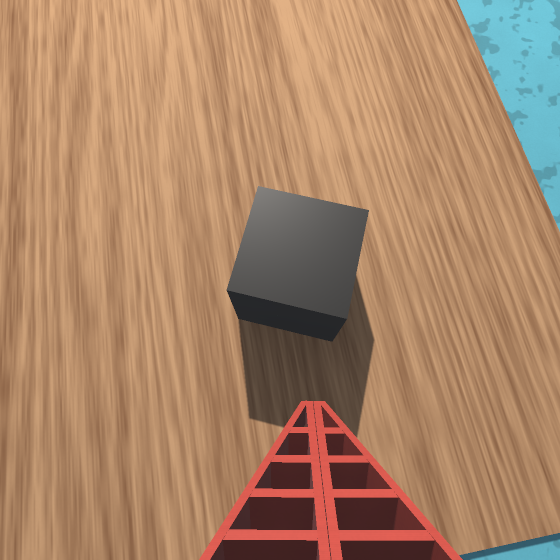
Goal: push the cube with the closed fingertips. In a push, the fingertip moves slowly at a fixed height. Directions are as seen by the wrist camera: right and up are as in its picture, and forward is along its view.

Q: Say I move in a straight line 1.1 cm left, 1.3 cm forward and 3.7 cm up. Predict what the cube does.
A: It slides, and turns clockwise by about 10° (seen from above).
